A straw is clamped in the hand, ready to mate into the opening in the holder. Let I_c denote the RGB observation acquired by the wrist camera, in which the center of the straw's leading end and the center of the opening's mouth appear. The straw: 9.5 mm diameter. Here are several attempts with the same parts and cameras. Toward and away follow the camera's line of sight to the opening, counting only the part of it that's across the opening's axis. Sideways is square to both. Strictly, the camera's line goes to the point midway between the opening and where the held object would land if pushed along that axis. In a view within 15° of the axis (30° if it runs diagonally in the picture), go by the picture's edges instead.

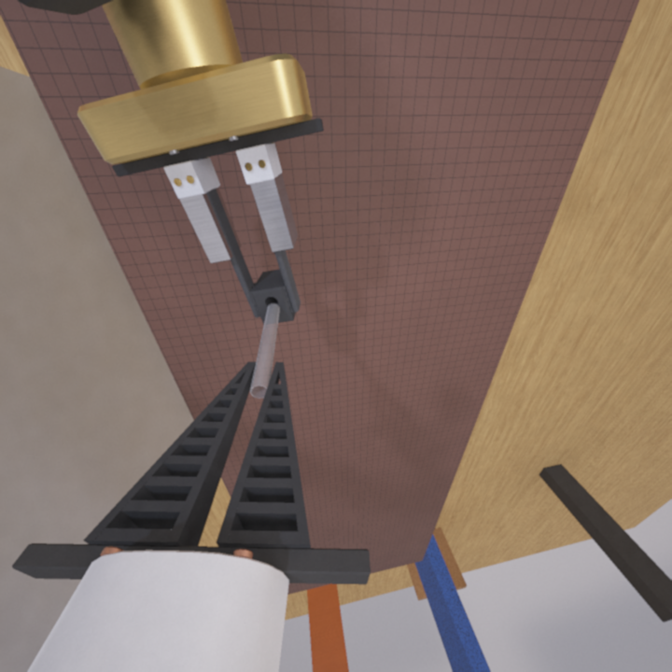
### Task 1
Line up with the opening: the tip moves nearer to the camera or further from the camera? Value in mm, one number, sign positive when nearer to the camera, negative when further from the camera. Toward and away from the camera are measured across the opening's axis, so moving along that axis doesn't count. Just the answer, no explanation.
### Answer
+2.1

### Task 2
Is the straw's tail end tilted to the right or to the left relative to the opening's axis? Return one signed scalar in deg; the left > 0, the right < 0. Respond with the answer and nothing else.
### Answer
-6

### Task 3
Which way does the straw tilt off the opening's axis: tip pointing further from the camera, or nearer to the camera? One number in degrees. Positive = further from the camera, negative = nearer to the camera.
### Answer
+4

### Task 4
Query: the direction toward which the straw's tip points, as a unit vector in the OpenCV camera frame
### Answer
[-0.11, -0.56, 0.82]

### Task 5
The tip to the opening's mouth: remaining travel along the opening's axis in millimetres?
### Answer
4.4 mm

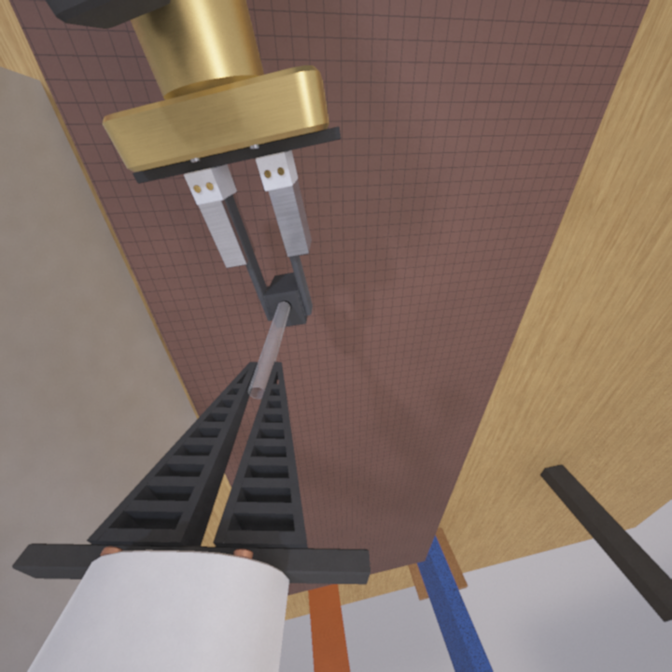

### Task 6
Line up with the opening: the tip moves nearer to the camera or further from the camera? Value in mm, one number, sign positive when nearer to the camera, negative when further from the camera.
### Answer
-1.8

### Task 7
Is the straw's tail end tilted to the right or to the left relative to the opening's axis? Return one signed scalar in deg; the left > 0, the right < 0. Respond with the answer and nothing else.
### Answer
-1

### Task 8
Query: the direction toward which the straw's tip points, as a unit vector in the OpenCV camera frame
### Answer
[0.00, -0.58, 0.81]

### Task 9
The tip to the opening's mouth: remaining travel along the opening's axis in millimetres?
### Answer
4.4 mm

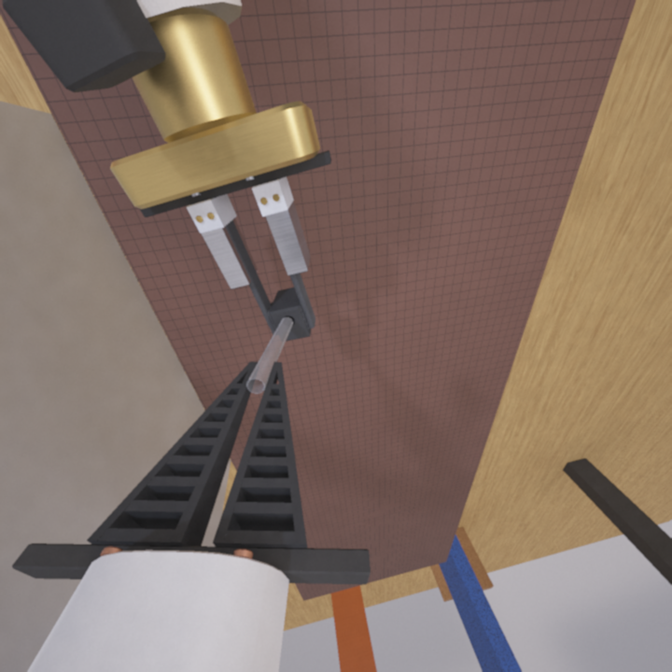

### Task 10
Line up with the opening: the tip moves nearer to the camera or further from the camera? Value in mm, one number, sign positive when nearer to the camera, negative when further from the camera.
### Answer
-2.0

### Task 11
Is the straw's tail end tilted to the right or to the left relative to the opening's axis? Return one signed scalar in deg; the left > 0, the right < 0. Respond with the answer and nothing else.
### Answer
+4

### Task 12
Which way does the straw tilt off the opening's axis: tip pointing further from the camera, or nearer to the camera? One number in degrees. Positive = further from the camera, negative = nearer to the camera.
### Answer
+11

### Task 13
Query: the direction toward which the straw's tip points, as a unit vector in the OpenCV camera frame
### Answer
[0.01, -0.40, 0.91]

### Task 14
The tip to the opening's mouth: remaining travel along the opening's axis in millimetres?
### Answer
5.7 mm

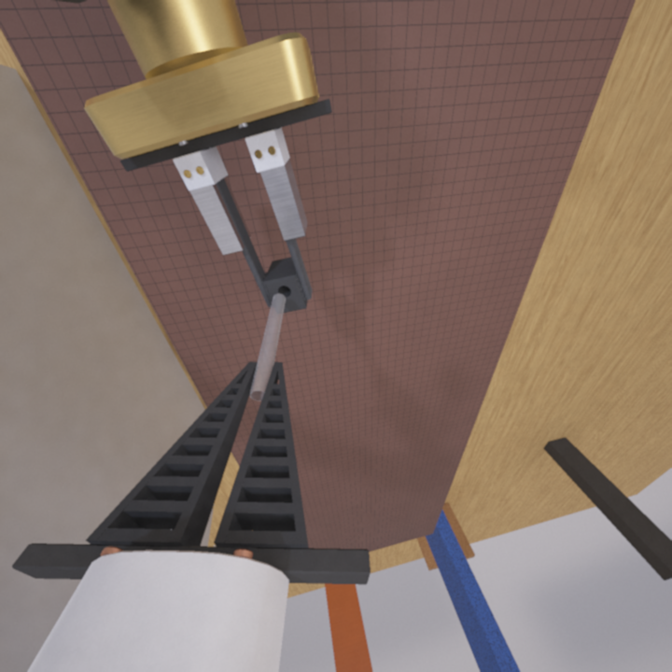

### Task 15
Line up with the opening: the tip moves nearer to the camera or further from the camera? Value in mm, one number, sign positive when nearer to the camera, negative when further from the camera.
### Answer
+1.1

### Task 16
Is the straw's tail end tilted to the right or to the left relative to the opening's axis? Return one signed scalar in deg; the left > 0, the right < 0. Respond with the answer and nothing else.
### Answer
-3

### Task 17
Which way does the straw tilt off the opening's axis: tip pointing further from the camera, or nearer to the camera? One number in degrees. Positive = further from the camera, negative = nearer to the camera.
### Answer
-3

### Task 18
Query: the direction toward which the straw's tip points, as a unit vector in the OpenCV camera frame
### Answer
[-0.04, -0.67, 0.74]

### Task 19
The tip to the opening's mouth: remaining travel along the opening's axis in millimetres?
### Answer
10.9 mm

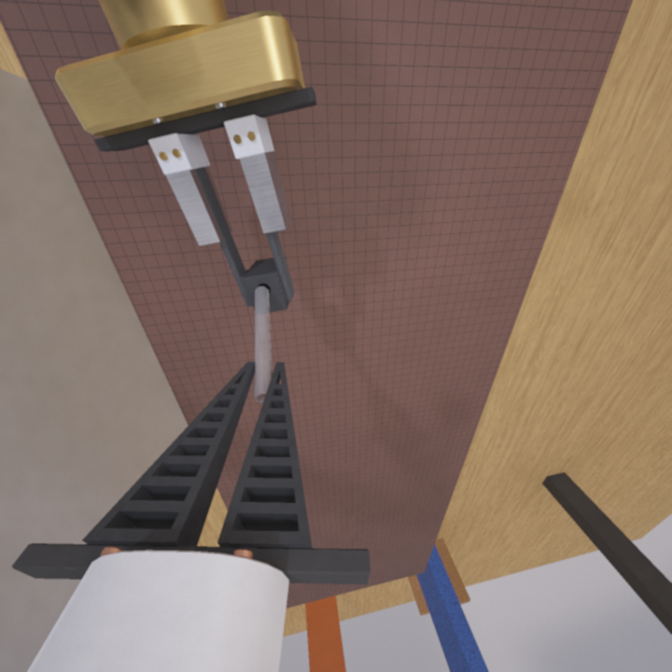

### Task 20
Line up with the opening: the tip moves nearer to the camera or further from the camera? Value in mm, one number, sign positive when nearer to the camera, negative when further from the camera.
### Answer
0.0

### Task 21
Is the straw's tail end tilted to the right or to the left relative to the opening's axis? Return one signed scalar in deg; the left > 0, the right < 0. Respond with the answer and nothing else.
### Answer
-18

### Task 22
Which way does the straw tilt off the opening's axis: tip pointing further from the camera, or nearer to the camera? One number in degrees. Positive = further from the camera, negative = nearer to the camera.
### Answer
-5

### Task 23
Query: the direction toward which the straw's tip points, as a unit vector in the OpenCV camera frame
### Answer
[-0.19, -0.73, 0.65]

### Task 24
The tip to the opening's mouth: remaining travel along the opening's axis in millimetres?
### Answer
4.4 mm

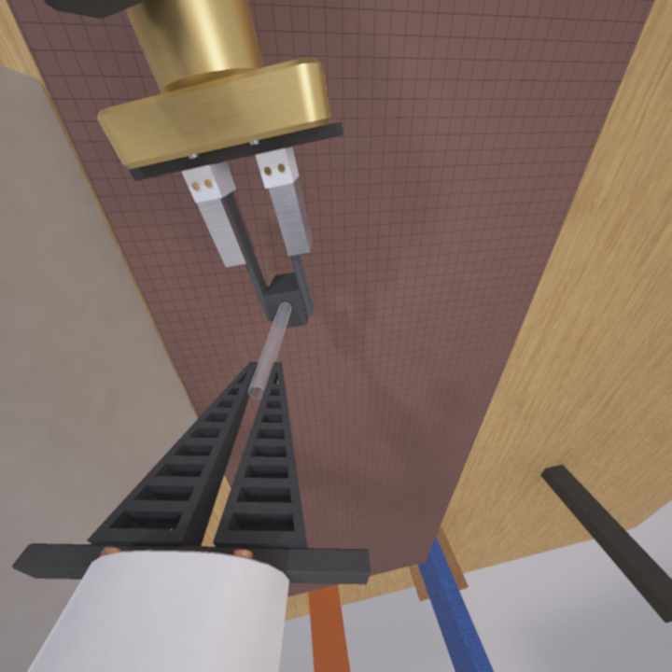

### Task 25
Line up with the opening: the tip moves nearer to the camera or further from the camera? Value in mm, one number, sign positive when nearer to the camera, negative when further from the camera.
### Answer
0.0

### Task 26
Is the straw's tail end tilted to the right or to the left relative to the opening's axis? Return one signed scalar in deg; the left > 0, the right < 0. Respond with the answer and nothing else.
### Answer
0

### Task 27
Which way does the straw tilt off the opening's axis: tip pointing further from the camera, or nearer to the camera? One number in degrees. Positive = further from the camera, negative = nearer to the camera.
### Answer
0

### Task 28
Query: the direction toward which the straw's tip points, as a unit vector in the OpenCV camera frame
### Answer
[0.01, -0.58, 0.81]

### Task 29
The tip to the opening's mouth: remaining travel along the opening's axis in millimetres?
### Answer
0.5 mm

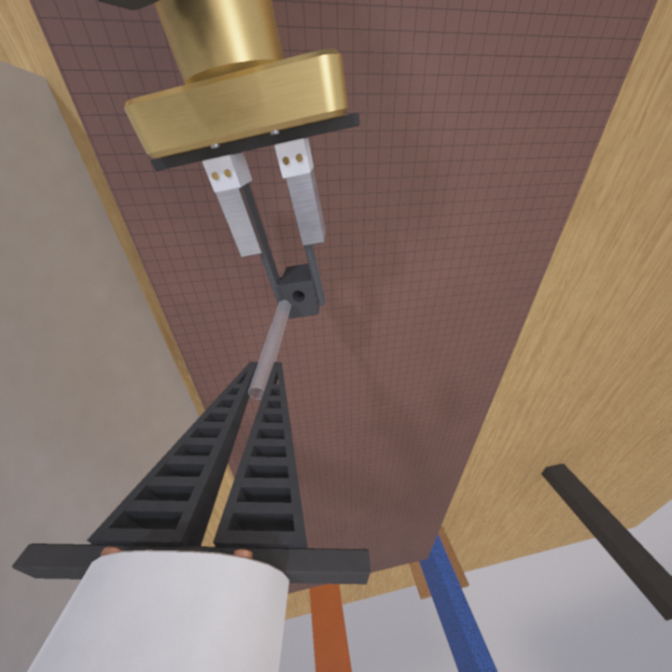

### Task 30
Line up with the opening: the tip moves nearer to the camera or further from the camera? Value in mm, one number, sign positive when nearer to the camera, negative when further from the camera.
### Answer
+6.4

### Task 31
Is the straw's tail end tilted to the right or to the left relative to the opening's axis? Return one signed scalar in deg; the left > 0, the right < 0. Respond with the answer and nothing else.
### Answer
-1

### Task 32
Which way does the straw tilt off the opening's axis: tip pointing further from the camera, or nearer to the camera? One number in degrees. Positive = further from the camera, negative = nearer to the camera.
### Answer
-1

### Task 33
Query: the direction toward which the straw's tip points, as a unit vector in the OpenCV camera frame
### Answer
[0.00, -0.60, 0.80]

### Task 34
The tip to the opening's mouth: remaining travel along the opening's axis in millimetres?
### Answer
9.5 mm

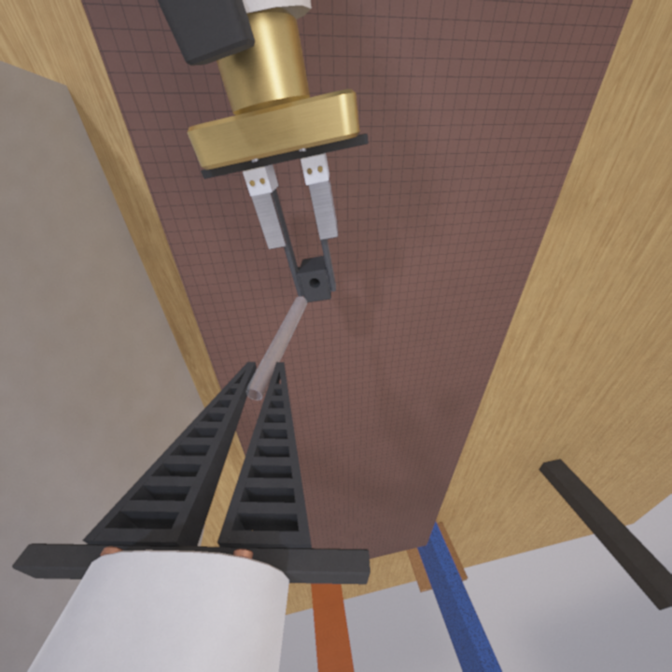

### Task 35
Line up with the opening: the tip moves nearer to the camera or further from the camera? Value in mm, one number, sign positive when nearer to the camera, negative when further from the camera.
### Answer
-7.3

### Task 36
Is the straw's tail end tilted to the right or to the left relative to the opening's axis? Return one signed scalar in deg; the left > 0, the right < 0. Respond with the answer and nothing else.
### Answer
+8

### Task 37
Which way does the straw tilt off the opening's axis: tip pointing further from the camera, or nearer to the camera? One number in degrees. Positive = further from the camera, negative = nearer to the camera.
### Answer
-7

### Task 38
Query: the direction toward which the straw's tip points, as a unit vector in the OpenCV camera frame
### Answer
[0.18, -0.63, 0.75]

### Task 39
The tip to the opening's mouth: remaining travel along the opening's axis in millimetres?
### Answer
54.5 mm
